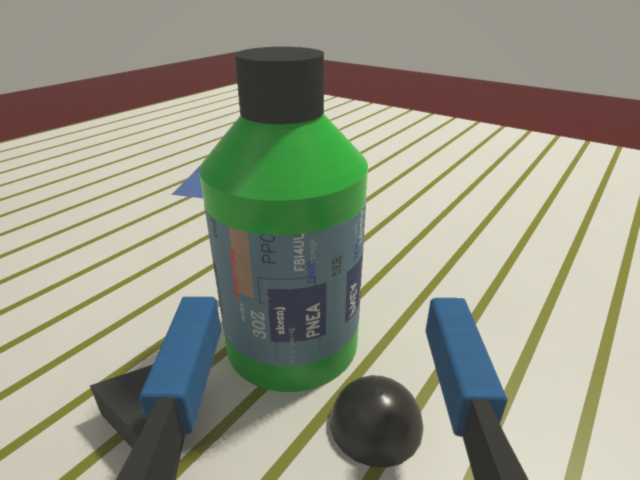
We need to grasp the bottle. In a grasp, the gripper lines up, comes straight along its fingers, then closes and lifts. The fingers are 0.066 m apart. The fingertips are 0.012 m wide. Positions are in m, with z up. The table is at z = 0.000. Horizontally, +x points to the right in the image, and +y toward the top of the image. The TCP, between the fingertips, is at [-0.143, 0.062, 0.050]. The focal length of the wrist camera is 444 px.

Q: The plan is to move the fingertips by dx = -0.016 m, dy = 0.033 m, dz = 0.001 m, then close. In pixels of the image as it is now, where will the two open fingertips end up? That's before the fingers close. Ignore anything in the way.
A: [195, 254] and [368, 255]

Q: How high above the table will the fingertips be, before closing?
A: 0.051 m

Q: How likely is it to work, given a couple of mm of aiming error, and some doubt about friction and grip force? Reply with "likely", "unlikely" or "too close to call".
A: likely

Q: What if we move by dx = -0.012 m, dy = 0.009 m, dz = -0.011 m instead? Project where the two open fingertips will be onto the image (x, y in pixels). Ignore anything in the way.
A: [195, 321] and [384, 322]

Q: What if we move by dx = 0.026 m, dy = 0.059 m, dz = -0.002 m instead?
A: [306, 227] and [459, 227]

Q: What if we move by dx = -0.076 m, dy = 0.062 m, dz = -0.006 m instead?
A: [78, 232] and [226, 232]

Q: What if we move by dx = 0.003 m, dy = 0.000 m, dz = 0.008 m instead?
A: [225, 293] and [440, 294]

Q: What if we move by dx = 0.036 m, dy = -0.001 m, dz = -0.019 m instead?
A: [331, 360] and [526, 361]

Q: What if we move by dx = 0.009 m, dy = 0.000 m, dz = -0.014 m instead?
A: [251, 346] and [448, 348]

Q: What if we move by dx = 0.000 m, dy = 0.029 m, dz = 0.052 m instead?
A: [217, 126] and [429, 126]

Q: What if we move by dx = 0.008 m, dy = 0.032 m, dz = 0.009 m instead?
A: [254, 238] and [433, 239]
